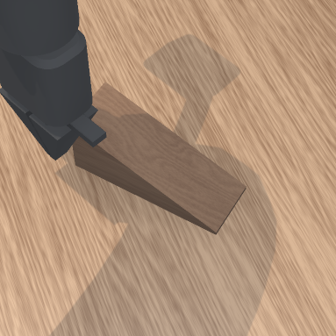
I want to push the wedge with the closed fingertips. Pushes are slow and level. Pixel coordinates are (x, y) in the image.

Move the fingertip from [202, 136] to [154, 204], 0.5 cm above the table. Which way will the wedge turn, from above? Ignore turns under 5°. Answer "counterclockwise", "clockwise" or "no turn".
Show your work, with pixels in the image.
In the image, it goes mostly down.
The center of mass is at [139, 153]. Projected to the push's height, it's at [139, 162].
The push's line passes right of the center of mass.
Pushing down, right of the center of mass, turns it clockwise.
Answer: clockwise
